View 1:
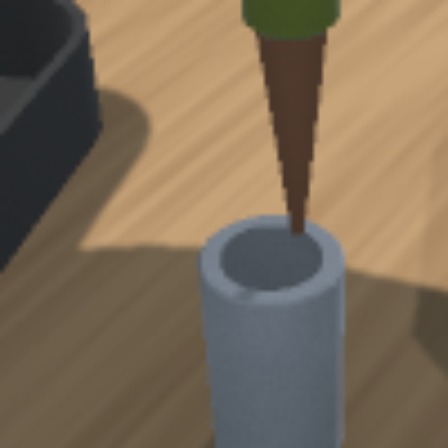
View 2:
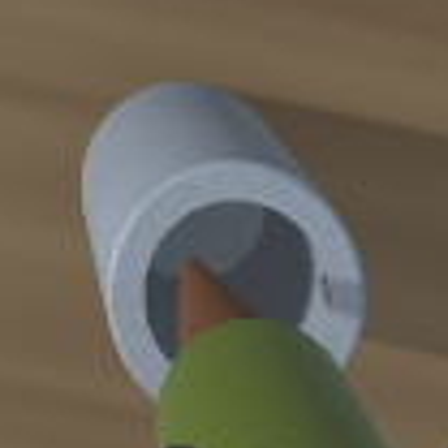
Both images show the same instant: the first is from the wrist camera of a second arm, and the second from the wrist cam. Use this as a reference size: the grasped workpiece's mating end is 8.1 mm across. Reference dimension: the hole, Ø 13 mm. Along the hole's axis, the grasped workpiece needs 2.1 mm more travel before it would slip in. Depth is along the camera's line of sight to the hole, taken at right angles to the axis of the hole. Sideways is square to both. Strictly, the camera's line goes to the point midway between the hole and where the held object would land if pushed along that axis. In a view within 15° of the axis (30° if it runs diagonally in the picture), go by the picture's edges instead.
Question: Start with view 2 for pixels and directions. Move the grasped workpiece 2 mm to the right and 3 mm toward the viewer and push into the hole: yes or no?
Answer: No. That move goes the wrong way. Shift the grasped workpiece 2 mm to the right and 3 mm away from the viewer. Then push it straight in.
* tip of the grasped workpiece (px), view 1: [297, 231]
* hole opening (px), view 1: [271, 256]
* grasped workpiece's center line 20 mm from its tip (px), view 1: [293, 93]
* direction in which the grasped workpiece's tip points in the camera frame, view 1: [0.08, 0.66, 0.74]
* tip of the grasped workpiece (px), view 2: [191, 270]
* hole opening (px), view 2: [236, 296]
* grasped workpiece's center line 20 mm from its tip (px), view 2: [230, 361]
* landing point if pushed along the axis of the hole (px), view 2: [188, 262]
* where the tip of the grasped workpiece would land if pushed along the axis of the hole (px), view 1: [297, 245]

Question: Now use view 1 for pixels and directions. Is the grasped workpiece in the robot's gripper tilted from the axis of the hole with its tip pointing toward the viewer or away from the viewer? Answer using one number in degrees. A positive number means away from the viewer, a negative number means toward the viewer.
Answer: 0

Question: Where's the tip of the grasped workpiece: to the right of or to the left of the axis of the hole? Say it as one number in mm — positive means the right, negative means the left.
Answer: +3
